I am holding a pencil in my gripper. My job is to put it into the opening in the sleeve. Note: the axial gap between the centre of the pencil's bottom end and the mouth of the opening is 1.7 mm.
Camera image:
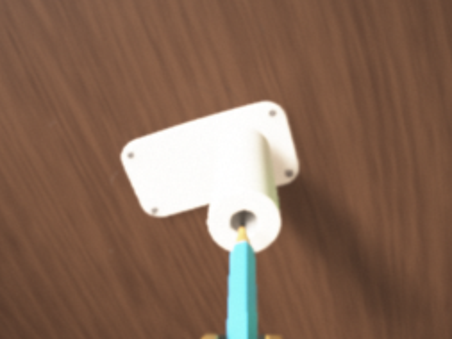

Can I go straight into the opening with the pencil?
Not yet. Move the pencil 0.8 mm away from the viewer. Then slide it straight in.

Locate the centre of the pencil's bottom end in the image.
(242, 223)

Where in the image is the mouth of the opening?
(244, 223)

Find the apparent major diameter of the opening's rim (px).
29

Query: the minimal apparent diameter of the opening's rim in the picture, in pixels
25

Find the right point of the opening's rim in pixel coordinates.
(258, 223)

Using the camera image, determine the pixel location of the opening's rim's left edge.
(230, 223)

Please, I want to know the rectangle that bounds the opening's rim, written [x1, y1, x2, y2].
[230, 210, 258, 235]

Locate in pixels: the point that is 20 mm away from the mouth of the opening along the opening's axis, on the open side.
(244, 254)

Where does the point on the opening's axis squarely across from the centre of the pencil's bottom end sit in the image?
(244, 225)

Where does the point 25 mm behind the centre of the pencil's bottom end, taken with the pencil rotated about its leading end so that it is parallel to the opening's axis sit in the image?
(242, 264)

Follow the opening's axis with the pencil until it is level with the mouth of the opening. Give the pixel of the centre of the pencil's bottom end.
(242, 221)
